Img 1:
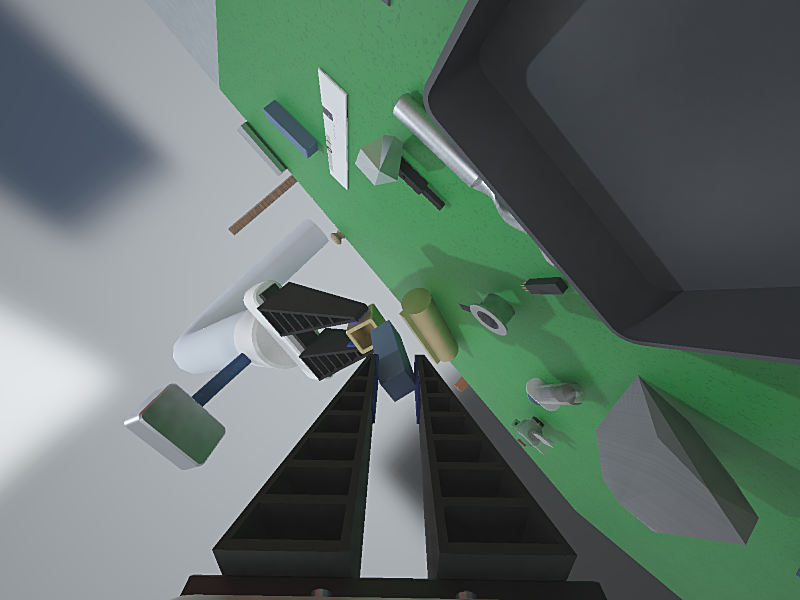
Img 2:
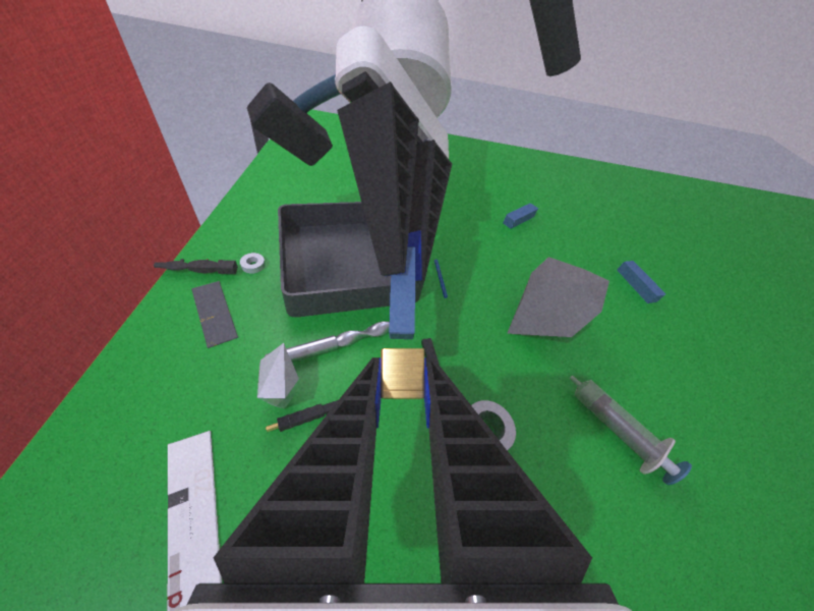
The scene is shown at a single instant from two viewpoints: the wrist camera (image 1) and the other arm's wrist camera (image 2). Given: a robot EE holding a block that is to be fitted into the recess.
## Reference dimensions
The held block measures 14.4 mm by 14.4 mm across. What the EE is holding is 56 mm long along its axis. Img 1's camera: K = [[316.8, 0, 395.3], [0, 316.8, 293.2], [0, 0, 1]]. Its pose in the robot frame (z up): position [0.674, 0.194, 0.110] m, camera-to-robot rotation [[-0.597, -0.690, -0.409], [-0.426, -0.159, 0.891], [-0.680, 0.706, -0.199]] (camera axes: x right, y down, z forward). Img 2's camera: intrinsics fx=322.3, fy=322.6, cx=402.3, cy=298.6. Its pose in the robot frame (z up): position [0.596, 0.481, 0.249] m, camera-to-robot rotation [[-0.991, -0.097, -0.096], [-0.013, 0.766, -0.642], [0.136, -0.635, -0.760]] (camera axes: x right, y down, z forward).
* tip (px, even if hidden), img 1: (385, 333)
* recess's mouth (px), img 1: (366, 336)
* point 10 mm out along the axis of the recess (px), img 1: (365, 345)
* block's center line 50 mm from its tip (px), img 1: (397, 379)
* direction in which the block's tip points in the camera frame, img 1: [-0.16, -0.35, 0.92]
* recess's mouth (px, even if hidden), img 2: (402, 349)
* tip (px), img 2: (401, 336)
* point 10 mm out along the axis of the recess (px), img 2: (402, 331)
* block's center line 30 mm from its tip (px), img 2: (402, 289)
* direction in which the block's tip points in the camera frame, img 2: [-0.02, 0.93, -0.35]
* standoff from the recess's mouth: 8.5 mm
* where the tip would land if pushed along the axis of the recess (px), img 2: (401, 351)
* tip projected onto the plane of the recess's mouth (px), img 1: (385, 326)
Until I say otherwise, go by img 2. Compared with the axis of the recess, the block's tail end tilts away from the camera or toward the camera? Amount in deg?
away, 9 degrees
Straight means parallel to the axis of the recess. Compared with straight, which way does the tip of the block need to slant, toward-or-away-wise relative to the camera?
Away from the camera
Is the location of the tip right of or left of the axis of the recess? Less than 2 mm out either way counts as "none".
none
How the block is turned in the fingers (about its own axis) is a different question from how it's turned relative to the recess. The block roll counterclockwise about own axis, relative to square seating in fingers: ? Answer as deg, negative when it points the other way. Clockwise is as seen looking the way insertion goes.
+32
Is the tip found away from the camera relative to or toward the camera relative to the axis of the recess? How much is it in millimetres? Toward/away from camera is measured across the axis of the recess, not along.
away, 15.3 mm
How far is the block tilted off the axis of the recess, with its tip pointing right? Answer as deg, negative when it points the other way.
-1
